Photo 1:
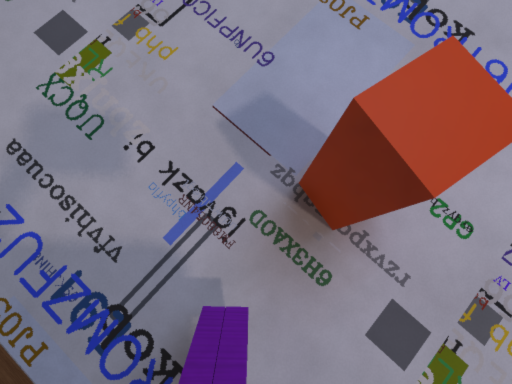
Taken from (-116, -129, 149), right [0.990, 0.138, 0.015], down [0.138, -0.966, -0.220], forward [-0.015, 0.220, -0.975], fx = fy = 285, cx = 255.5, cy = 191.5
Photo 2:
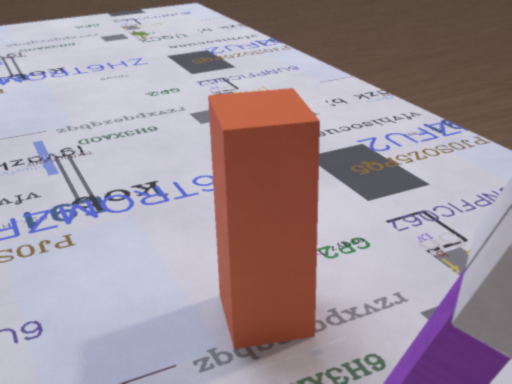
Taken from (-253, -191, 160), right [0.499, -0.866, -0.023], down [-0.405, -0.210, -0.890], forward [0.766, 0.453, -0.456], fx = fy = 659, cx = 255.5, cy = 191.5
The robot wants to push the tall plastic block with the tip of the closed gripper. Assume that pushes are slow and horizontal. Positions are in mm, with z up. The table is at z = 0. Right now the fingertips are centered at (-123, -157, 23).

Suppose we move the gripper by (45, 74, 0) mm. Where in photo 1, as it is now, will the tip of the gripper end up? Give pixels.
(347, 168)

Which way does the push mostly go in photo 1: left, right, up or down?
up

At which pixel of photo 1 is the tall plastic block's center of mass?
(373, 164)

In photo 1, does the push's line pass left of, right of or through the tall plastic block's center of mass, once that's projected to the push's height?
Left of it

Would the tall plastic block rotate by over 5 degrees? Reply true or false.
true

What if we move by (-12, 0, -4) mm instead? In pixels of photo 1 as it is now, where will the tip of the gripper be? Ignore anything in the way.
(198, 318)

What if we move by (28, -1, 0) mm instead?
(294, 336)

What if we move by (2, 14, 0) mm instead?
(234, 288)
